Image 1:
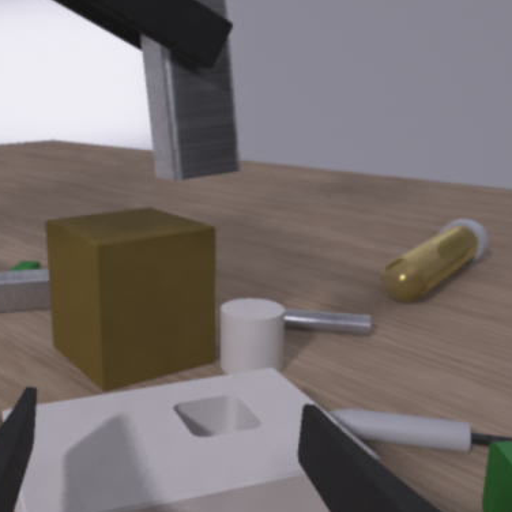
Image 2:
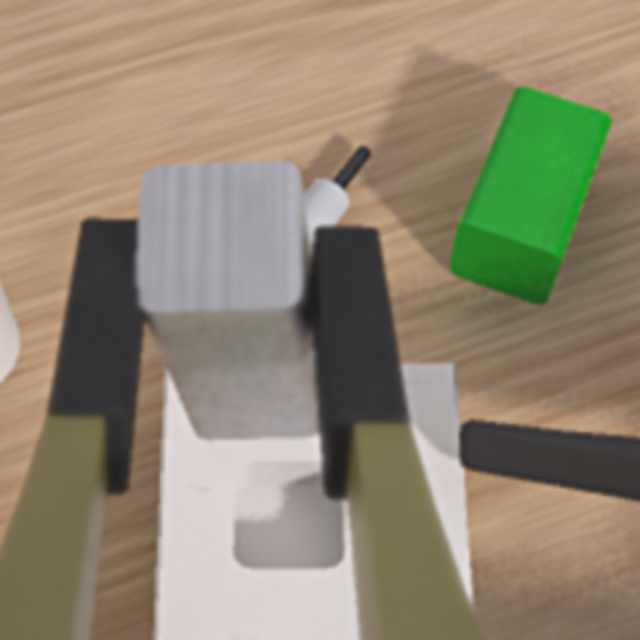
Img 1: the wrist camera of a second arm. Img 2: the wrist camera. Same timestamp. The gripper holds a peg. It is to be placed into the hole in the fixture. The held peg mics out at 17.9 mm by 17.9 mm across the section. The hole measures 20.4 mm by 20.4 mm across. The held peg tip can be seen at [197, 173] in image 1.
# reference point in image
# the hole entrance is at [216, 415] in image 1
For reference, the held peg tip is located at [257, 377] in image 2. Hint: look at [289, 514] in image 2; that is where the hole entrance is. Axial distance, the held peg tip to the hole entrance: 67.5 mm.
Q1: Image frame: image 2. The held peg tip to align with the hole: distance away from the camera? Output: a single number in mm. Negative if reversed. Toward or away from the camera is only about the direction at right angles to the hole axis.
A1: +4
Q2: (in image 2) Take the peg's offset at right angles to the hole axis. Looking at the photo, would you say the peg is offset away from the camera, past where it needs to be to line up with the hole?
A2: No
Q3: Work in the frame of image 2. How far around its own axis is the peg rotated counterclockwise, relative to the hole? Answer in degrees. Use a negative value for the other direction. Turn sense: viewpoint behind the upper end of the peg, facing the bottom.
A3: 0
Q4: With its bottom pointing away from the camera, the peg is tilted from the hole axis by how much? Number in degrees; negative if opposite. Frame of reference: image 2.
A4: +4
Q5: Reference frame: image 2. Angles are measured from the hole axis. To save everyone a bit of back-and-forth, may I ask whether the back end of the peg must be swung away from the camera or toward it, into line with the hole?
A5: Away
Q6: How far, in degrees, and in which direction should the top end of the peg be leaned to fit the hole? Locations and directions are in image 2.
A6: 4° to the right
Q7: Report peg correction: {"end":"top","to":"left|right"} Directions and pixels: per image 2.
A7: {"end":"top","to":"right"}
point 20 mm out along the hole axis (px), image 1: [216, 349]
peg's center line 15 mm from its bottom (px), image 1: [191, 114]
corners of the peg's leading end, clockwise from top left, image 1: [153, 176], [215, 167], [243, 170], [176, 180]
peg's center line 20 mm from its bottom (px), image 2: [242, 321]
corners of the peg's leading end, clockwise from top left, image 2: [194, 319], [321, 315], [323, 437], [192, 441]
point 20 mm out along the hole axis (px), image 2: [289, 474]
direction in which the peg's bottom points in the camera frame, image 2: [0.08, 0.41, 0.91]
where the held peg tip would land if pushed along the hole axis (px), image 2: [264, 535]
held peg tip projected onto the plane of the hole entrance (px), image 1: [197, 410]
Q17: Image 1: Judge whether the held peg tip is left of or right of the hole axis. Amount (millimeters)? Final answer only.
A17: 5 mm left
